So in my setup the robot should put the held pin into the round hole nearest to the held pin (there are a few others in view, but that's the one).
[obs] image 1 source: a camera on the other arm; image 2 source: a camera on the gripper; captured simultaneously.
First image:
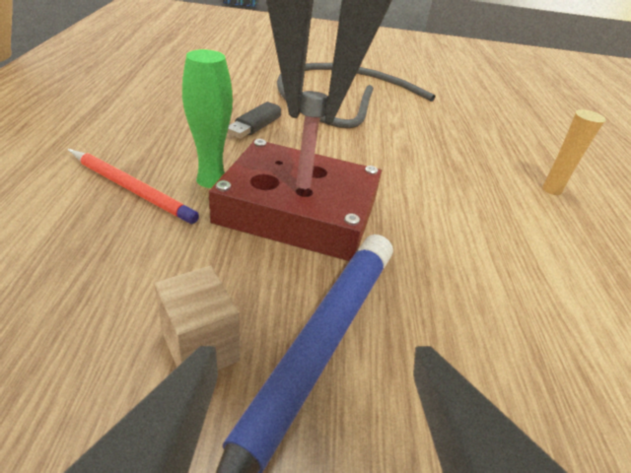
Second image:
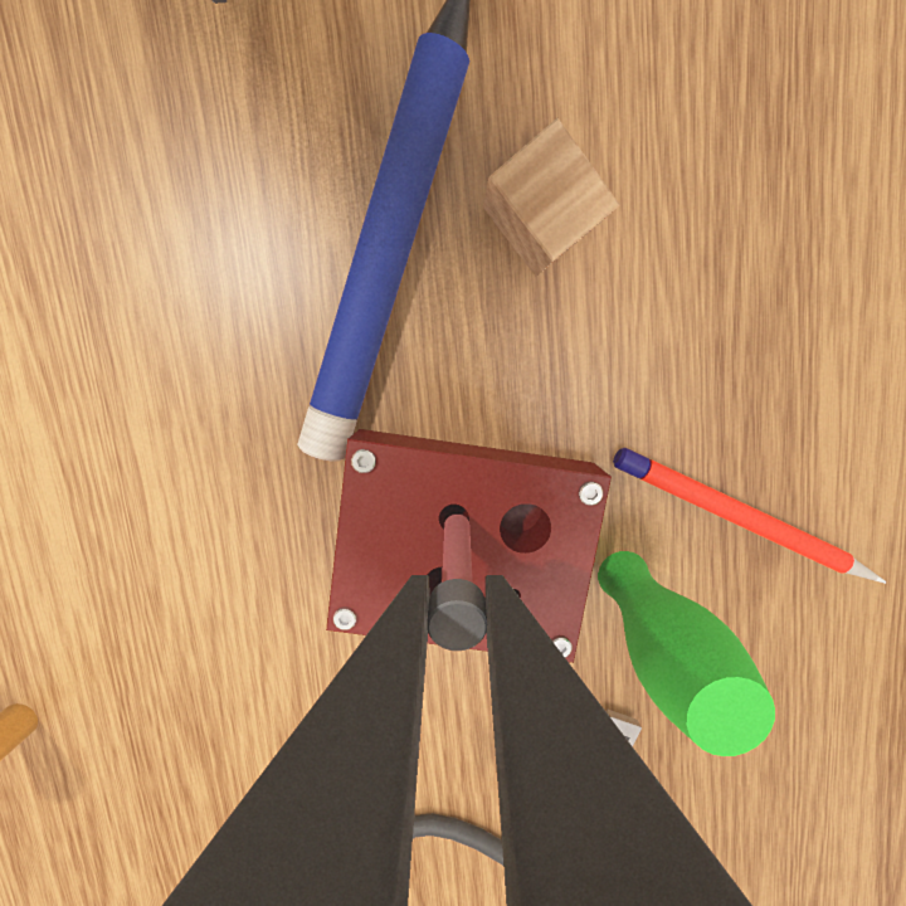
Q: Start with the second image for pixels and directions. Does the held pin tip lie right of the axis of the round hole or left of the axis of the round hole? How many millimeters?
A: 1 mm right

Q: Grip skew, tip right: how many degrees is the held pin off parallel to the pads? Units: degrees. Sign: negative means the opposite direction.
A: 0

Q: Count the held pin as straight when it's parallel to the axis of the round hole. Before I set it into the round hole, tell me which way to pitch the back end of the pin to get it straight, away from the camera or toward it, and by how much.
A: Toward the camera by 9°

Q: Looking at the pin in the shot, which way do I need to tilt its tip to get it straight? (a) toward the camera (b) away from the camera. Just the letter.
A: b

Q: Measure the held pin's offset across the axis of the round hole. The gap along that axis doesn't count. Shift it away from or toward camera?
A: Toward

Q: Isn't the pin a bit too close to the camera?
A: No

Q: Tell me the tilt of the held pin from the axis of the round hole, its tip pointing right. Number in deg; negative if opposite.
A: 0

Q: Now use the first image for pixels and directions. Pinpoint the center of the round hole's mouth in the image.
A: (304, 192)

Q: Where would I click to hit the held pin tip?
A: (303, 186)

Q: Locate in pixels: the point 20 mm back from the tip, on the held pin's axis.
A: (308, 148)

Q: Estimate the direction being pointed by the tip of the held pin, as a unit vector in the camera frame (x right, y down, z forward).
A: [-0.13, 0.85, 0.51]

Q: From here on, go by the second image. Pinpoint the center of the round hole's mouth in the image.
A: (453, 518)

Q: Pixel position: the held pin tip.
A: (457, 524)

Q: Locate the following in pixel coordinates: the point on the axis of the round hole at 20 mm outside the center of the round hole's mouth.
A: (453, 542)

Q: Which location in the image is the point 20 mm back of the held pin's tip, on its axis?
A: (457, 561)

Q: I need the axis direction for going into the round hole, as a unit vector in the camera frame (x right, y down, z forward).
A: [-0.01, -0.18, 0.98]

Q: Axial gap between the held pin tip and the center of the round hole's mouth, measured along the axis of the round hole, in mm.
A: 3 mm

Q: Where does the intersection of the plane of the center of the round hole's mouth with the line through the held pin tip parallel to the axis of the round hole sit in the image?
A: (457, 521)

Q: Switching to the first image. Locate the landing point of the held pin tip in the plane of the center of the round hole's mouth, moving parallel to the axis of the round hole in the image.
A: (302, 190)

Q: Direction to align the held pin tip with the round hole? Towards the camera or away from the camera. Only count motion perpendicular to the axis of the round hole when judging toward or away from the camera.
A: Towards

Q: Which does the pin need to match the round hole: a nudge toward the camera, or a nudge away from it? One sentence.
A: It needs a nudge toward the camera.
